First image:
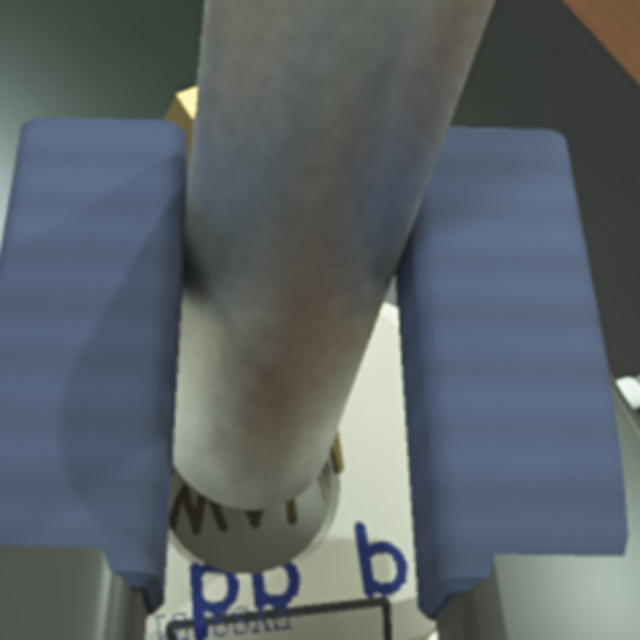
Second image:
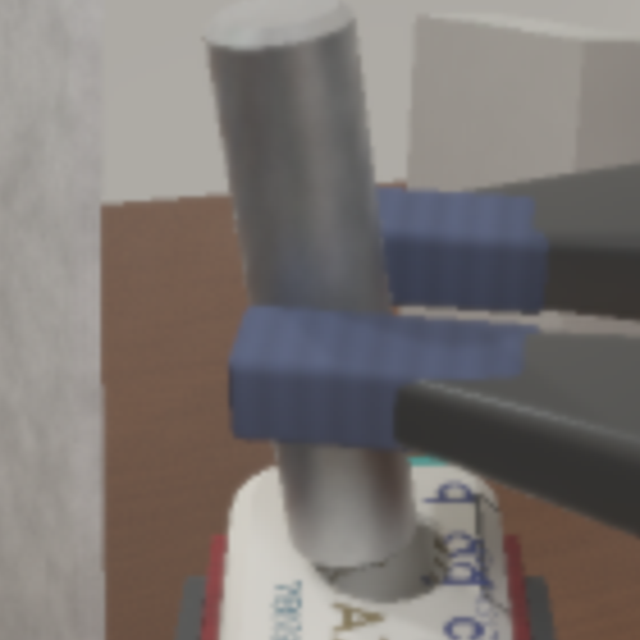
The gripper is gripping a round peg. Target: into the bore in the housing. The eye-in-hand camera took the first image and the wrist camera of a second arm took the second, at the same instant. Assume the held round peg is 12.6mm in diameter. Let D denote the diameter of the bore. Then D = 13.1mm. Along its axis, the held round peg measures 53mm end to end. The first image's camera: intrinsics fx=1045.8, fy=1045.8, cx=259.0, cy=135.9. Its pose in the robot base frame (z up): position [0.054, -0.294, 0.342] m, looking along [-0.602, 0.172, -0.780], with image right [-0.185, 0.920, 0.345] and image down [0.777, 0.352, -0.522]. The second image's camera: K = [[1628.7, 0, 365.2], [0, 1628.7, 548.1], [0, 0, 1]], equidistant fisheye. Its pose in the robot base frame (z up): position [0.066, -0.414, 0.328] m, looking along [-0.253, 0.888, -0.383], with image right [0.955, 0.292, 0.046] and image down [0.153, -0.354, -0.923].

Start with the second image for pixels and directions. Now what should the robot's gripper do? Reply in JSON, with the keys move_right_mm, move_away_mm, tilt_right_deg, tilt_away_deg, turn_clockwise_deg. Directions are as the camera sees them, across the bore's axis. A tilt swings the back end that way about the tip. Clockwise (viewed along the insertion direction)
{"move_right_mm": 3.0, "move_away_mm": -0.3, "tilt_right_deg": 7, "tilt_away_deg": -6, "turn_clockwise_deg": 0}
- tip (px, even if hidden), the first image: [246, 434]
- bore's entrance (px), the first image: [246, 480]
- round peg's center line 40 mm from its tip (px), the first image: [331, 58]
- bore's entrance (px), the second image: [385, 553]
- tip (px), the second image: [354, 538]
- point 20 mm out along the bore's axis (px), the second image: [386, 387]
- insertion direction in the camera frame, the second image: [0.00, 0.75, 0.66]
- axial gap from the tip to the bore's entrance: 1.6 mm
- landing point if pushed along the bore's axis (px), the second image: [354, 550]
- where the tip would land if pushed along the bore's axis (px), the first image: [246, 441]
